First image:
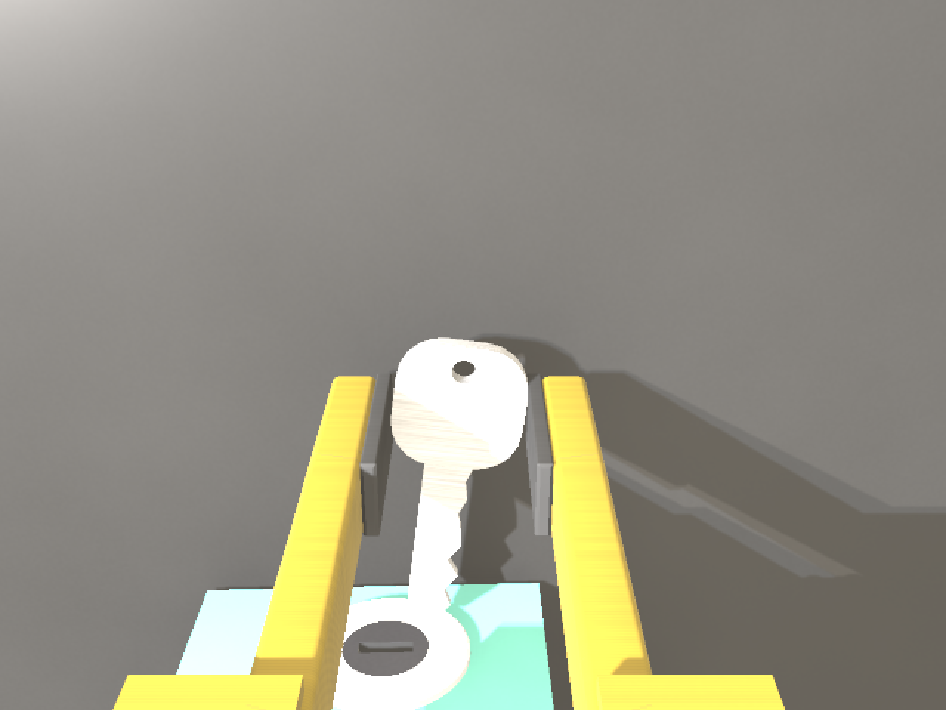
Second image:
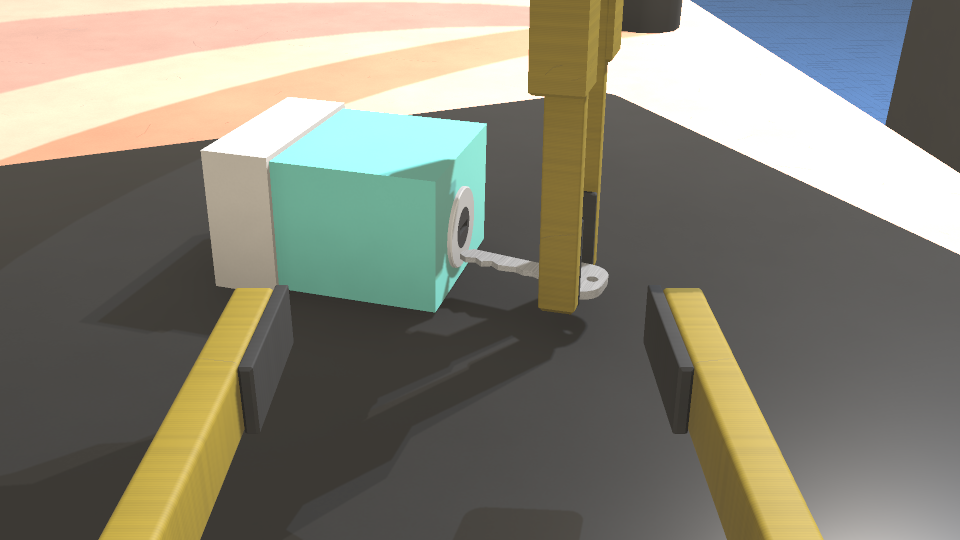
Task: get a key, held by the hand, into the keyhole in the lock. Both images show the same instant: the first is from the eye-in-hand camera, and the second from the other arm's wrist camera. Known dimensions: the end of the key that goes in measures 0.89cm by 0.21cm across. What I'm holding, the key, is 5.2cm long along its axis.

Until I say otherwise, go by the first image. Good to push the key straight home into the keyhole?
Not yet. Tilt the key's tail end 8.3° left, pivoting on its tip. Move the key 8 mm left and 6 mm closer to the camera. Then guide it straight in.
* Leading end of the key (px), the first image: [430, 613]
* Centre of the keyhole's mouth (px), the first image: [385, 647]
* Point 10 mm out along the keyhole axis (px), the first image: [382, 599]
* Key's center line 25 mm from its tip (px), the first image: [447, 491]
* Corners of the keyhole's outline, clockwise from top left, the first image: [358, 643], [413, 642], [412, 651], [357, 653]
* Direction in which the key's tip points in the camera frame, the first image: [-0.13, 0.92, 0.38]
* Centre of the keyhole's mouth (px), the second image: [463, 227]
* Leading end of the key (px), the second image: [461, 254]
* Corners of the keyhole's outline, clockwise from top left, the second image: [467, 218], [467, 225], [459, 236], [459, 229]
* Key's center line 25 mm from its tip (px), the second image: [528, 269]
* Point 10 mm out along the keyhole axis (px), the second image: [490, 230]
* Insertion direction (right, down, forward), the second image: [-0.96, -0.14, 0.23]
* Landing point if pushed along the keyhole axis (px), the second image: [457, 254]
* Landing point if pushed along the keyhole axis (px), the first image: [431, 621]
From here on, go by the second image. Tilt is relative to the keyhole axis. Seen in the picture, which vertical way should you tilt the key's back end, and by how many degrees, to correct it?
Up, 4.0°
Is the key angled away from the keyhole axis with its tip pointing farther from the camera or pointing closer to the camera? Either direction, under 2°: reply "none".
Farther
